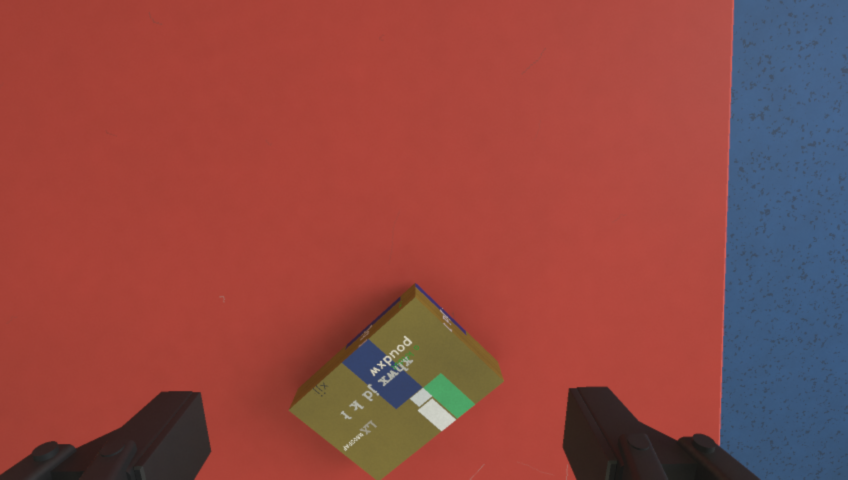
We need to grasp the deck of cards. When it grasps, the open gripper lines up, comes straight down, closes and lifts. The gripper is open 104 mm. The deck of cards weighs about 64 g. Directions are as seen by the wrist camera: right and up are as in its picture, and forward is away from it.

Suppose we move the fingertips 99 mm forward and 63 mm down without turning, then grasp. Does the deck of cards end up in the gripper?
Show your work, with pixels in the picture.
Open fingertips: [304, 463] and [503, 460]
Their height above the table: 5 mm
Way in: clear.
The fingers overlap it by 11 mm from their tips.
They meet a corner or a slope.
That's too steep for friction to hold.
Answer: No.

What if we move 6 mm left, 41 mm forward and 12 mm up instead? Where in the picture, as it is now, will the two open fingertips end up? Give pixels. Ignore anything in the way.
[246, 344] and [515, 341]

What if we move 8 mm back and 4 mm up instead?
[192, 419] and [574, 414]

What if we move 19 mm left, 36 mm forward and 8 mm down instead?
[205, 402] and [483, 399]
